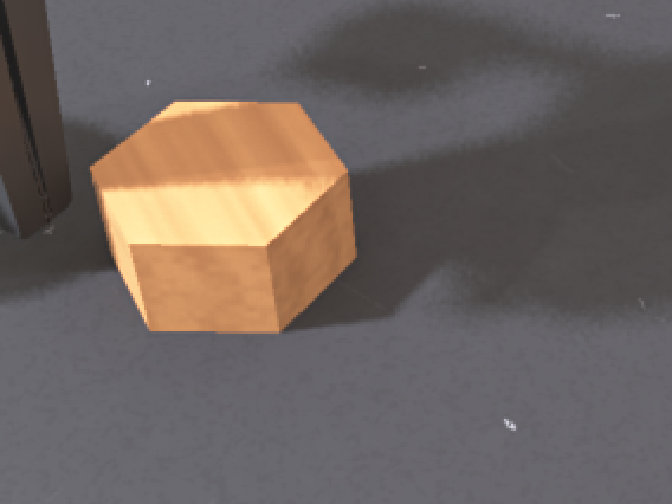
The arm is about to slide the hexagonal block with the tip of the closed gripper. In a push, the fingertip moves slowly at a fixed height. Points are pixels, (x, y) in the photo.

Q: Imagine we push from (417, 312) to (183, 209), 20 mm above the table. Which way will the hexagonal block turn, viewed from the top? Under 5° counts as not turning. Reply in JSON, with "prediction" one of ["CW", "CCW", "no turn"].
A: {"prediction": "CW"}

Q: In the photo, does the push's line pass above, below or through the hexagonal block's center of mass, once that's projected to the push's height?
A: Below it

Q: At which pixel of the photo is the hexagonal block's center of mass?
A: (225, 213)

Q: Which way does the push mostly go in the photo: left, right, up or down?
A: left
